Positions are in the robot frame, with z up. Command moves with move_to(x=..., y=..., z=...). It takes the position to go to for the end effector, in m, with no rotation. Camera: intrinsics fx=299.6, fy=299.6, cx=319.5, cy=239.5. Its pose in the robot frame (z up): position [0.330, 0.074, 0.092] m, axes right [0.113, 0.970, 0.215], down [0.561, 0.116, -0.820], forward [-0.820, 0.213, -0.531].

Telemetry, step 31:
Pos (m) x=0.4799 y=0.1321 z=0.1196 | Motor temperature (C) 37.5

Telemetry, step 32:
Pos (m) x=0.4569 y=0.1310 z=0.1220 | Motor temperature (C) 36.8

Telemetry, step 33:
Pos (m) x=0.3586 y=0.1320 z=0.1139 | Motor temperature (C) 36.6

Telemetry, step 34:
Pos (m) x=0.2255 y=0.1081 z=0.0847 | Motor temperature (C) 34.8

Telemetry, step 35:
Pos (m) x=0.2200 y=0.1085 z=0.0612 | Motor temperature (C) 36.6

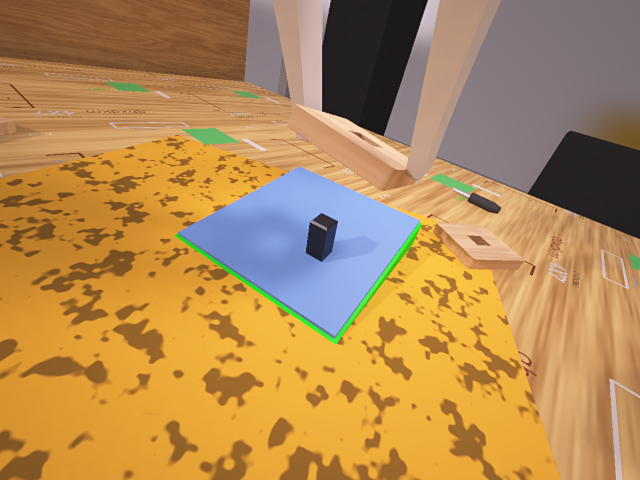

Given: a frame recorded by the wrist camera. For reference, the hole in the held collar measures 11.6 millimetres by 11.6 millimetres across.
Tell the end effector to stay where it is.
move_to(x=0.2200, y=0.1085, z=0.0612)

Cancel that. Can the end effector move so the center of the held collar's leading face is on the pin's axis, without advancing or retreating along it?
move_to(x=0.2204, y=0.1003, z=0.0603)

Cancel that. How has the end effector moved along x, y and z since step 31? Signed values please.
x=-0.2599 y=-0.0236 z=-0.0584
